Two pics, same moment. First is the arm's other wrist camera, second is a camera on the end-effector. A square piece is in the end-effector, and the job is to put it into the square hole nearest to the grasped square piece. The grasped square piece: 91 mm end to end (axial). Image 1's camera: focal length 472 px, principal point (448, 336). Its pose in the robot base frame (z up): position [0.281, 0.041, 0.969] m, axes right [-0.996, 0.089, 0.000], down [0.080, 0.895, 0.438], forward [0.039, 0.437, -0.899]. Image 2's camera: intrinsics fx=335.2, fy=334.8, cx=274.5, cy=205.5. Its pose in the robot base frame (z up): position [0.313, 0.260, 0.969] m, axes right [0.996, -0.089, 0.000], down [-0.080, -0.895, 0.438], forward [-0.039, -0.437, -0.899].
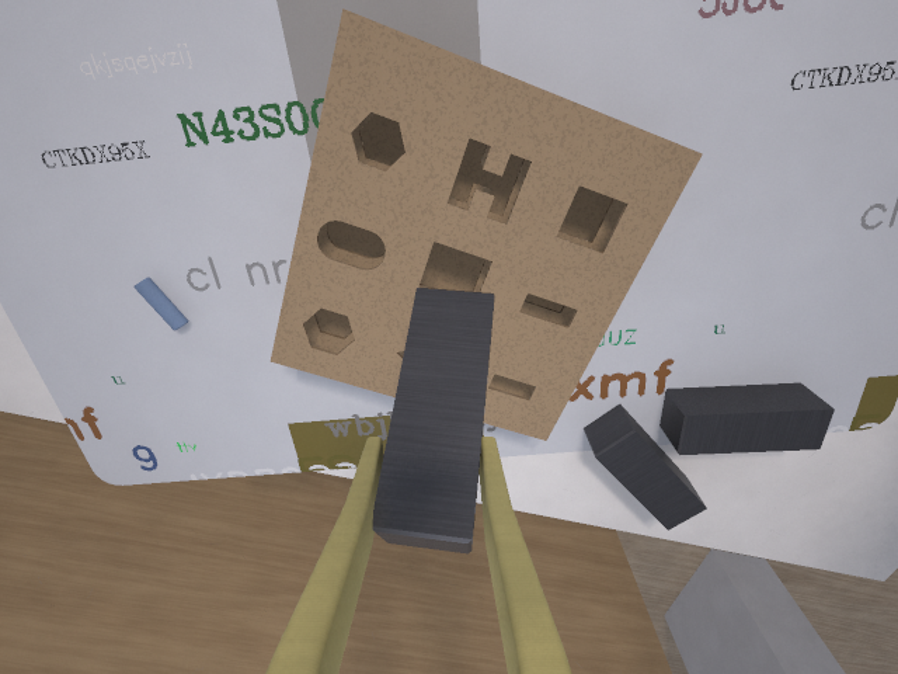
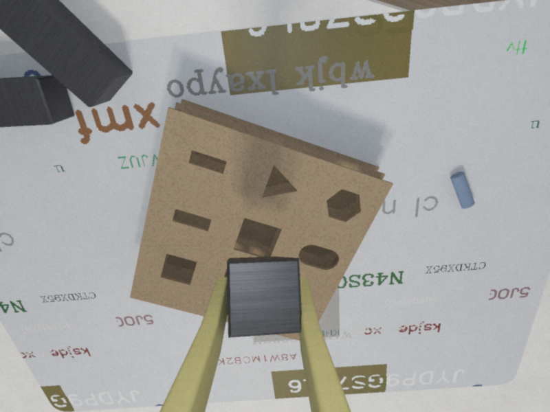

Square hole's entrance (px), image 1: (453, 279)
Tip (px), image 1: (456, 310)
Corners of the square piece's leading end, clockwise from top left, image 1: (420, 287), (491, 293), (489, 330), (425, 325)
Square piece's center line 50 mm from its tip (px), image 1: (440, 424)
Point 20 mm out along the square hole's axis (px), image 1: (453, 293)
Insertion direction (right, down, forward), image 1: [0.00, -0.44, 0.90]
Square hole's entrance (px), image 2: (257, 239)
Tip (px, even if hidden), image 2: (252, 280)
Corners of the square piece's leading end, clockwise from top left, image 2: (230, 259), (272, 258), (273, 300), (231, 302)
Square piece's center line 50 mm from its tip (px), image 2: (257, 287)
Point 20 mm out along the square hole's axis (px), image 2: (255, 253)
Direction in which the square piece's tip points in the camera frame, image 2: [-0.12, 0.14, 0.98]
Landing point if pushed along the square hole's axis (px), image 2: (255, 242)
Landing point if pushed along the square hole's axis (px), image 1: (455, 274)
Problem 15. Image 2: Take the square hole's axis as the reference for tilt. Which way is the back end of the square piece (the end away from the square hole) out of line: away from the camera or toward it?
Toward it
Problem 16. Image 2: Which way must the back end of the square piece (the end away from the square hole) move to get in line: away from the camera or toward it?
Away from the camera
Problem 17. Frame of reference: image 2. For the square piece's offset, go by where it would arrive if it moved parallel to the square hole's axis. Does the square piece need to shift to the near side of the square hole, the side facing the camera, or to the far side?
near
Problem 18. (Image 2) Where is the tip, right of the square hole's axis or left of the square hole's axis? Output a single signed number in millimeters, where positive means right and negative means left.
-0.7
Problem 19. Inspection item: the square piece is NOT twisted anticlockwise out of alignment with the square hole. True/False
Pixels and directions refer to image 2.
False
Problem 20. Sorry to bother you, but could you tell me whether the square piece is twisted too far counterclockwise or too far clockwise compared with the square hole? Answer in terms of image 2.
Counterclockwise
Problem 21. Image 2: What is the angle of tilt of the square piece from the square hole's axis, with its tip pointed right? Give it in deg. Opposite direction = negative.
-4
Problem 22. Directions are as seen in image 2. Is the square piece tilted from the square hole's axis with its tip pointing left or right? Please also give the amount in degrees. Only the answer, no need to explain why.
Left, 4°
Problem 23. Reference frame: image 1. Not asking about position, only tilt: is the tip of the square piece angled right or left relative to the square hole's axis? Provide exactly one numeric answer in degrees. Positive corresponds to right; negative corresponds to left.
8
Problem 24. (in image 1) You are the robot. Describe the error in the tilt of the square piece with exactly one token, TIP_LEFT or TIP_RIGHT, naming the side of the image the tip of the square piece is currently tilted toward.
TIP_RIGHT
